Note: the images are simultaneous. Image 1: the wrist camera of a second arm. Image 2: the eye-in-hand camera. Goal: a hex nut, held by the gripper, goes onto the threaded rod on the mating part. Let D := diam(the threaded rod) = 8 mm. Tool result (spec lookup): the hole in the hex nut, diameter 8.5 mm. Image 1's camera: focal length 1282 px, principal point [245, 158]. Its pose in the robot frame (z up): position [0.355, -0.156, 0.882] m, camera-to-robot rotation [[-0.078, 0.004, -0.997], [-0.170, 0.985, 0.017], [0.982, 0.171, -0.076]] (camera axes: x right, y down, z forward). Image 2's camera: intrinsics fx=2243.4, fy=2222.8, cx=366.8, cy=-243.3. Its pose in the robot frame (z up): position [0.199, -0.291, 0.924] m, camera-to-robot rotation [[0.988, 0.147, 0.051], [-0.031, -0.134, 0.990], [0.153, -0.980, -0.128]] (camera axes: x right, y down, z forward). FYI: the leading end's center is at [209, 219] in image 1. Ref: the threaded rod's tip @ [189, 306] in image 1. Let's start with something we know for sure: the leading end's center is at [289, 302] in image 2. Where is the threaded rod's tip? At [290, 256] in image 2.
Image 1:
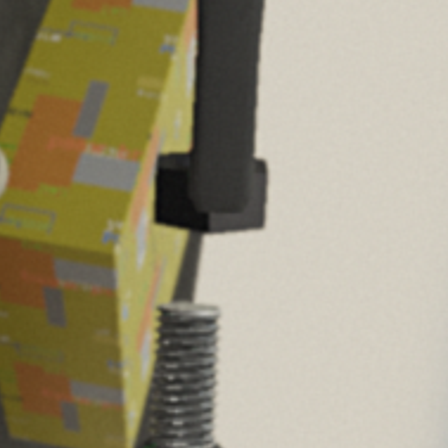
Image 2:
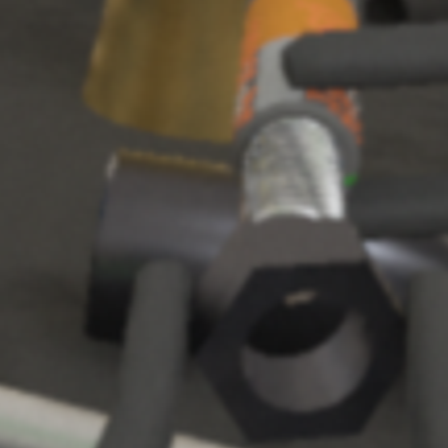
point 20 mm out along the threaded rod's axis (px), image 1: [197, 134]
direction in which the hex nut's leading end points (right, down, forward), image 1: [-0.06, 0.98, 0.20]
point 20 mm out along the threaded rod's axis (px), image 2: [283, 401]
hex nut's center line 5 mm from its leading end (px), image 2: [302, 338]
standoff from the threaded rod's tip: 10.2 mm
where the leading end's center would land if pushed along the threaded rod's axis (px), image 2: [292, 233]
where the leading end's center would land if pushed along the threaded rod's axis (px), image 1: [204, 307]

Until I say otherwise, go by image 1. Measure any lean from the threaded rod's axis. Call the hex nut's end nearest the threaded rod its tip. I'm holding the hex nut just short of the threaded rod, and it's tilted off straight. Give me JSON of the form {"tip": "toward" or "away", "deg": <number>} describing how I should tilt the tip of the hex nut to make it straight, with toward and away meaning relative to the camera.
{"tip": "toward", "deg": 11.3}

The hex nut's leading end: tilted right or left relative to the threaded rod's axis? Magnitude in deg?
left, 0.2 deg

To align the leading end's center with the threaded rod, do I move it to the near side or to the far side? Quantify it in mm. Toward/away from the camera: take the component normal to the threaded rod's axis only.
far side, 0.1 mm

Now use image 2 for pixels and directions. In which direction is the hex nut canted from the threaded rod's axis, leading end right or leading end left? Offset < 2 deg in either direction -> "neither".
left

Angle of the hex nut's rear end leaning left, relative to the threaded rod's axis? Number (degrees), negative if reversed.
-11.3
